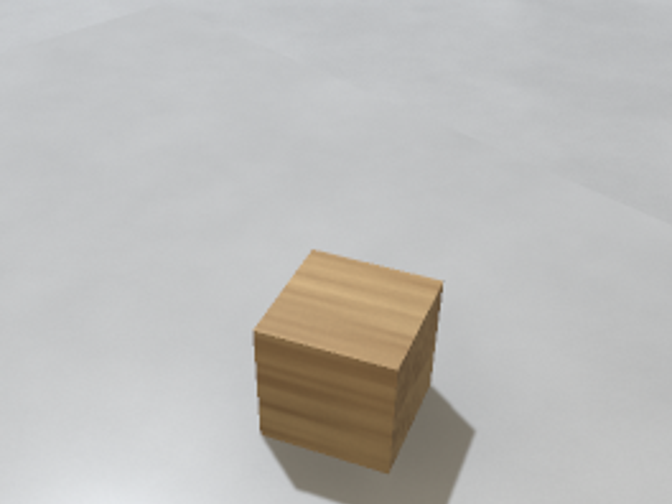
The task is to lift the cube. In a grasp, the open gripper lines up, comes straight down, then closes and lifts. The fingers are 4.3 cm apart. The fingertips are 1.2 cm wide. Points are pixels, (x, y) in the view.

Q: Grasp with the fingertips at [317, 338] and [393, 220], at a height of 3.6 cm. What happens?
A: The fingers miss it, and close on air.
